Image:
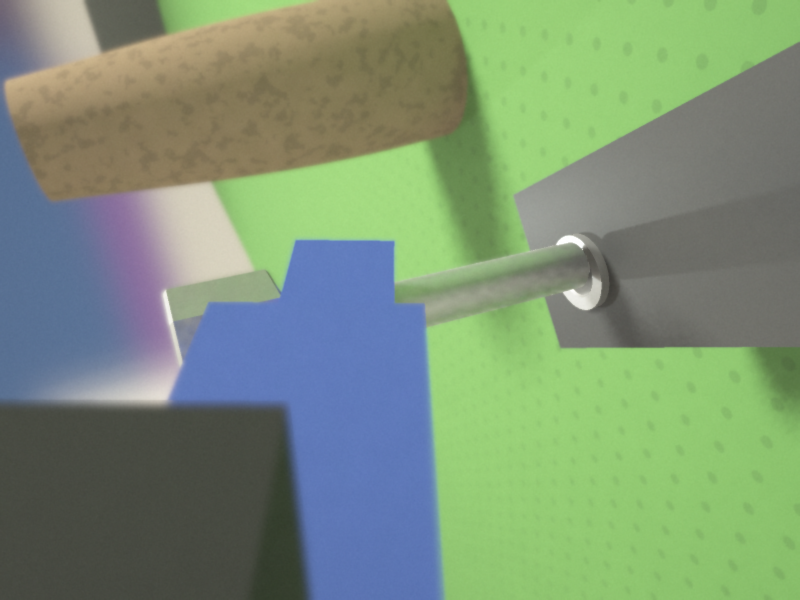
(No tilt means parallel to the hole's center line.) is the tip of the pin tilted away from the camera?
yes

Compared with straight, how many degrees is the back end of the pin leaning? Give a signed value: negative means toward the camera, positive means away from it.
-3°

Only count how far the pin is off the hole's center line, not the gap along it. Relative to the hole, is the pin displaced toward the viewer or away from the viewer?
Toward the viewer

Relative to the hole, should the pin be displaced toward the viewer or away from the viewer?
Away from the viewer

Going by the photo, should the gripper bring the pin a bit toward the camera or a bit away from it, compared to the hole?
A bit away from the camera, 3 mm.

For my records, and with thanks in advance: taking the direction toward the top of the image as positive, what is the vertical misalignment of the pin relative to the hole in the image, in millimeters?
+1 mm

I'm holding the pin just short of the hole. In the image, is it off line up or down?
up

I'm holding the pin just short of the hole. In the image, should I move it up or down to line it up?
down

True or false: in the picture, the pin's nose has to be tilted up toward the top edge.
True

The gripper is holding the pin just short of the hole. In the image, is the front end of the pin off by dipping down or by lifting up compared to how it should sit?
down
